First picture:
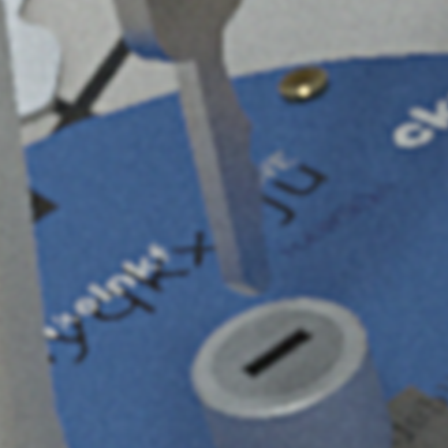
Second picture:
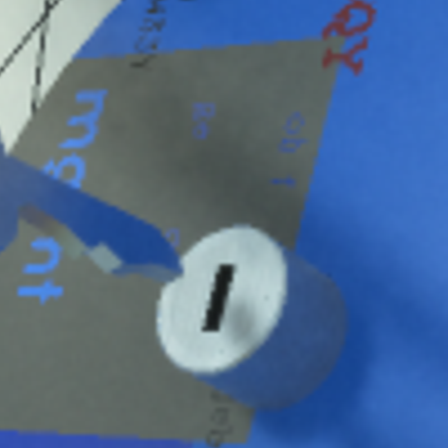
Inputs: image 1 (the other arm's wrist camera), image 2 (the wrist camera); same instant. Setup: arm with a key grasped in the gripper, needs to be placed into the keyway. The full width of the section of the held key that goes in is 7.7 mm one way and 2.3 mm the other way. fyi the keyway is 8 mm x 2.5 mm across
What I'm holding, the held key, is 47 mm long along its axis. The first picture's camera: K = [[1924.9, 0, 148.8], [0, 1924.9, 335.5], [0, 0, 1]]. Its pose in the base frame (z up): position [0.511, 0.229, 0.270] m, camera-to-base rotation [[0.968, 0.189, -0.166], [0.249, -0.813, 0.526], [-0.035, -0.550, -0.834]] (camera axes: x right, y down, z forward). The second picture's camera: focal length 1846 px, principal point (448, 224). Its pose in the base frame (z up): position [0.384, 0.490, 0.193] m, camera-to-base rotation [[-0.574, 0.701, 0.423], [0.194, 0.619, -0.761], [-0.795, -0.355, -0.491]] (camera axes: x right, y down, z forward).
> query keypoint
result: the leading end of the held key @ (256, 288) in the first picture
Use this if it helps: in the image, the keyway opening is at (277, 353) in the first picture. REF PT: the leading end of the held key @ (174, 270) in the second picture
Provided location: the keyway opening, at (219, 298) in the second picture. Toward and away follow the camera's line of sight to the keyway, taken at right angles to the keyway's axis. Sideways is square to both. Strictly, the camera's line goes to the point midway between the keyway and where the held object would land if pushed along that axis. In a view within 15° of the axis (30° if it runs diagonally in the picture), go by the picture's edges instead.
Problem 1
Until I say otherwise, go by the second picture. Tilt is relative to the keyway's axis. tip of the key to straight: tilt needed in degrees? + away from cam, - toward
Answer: -3°
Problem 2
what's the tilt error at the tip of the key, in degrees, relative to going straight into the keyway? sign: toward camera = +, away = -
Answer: -3°
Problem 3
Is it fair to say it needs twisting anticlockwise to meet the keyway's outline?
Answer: No
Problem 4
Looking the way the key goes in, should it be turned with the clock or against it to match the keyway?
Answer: With it
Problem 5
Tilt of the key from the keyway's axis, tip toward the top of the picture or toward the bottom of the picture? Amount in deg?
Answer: Up, 5°
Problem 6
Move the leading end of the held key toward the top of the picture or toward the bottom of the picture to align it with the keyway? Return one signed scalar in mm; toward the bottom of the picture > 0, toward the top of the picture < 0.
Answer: -0.1
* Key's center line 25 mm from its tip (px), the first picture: (205, 59)
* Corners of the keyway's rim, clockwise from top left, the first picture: (239, 369), (300, 327), (315, 336), (254, 379)
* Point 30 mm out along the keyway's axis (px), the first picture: (196, 102)
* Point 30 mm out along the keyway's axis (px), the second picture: (42, 188)
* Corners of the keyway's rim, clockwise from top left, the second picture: (218, 265), (236, 265), (219, 331), (201, 331)
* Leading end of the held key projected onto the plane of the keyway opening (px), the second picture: (218, 298)
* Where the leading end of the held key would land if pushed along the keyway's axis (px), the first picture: (278, 353)
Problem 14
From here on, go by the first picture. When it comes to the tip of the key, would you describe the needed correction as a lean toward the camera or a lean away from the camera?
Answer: Away
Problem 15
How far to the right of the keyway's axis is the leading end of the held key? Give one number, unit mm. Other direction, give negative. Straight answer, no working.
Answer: +0.1
